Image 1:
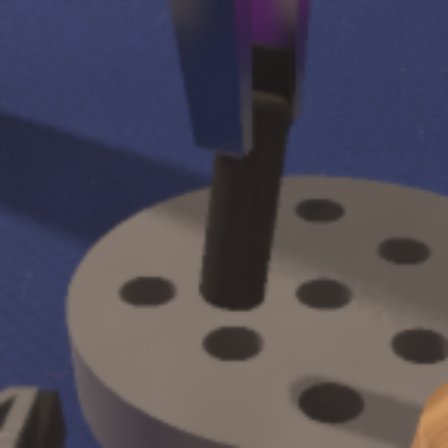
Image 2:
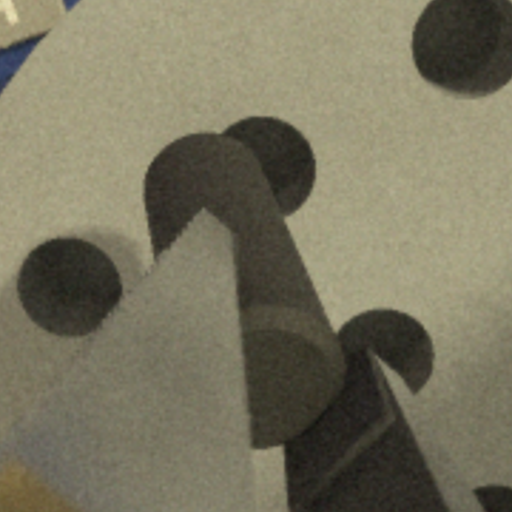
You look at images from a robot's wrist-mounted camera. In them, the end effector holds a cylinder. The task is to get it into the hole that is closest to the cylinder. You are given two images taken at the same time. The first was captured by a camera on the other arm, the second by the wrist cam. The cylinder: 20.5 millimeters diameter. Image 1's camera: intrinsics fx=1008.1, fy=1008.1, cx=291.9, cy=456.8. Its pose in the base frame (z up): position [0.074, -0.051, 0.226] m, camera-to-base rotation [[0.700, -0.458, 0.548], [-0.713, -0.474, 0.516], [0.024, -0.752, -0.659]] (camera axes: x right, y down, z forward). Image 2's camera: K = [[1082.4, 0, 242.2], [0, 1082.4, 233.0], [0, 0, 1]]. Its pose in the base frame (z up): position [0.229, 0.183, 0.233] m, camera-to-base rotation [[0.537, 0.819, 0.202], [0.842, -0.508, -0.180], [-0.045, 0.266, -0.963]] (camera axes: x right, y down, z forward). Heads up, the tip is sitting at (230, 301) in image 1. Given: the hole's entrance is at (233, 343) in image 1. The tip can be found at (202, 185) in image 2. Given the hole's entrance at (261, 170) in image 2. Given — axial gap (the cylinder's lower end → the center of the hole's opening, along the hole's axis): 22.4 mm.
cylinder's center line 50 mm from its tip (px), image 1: (252, 138)
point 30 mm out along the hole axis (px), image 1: (231, 264)
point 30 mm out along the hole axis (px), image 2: (256, 209)
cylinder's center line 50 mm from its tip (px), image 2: (248, 337)
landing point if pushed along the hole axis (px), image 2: (212, 158)
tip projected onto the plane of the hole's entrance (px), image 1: (232, 360)

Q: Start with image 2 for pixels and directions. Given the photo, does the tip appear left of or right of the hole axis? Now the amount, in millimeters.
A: left, 9 mm

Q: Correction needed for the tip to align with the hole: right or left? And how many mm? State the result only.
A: right, 9 mm

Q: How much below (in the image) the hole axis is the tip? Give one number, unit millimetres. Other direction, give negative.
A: -2

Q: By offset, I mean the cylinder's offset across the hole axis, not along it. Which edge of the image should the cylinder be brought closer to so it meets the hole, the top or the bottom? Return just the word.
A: bottom

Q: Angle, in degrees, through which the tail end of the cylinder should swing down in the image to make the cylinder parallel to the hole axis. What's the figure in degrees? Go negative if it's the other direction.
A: -10

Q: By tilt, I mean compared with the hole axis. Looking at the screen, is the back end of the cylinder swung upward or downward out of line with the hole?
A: downward

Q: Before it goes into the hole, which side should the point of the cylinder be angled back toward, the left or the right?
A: It should be angled back toward the right.

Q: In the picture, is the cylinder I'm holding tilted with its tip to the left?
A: Yes
